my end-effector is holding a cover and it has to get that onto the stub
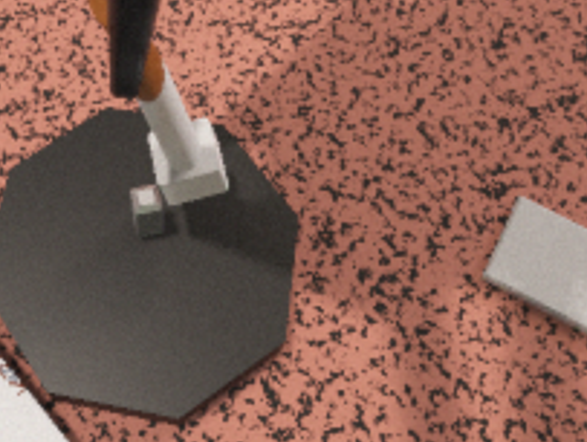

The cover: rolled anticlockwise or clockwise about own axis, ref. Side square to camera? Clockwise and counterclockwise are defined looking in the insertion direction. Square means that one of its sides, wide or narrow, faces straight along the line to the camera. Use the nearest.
clockwise
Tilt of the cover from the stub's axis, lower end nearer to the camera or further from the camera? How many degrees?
7° nearer
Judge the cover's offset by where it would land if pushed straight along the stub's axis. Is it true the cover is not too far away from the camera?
No
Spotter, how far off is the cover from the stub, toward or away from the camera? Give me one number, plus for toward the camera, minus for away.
-4 mm
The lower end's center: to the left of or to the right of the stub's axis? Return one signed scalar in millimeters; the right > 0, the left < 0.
10
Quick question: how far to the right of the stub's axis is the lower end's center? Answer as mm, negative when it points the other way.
10
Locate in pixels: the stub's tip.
x=146, y=197
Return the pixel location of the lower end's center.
x=193, y=172
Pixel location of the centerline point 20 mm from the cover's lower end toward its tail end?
x=169, y=121
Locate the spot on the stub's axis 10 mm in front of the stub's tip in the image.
x=145, y=178
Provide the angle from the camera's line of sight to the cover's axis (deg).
32
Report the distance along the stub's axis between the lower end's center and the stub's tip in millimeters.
3 mm
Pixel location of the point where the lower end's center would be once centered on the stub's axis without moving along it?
x=146, y=191
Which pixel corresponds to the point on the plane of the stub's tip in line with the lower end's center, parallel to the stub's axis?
x=193, y=178
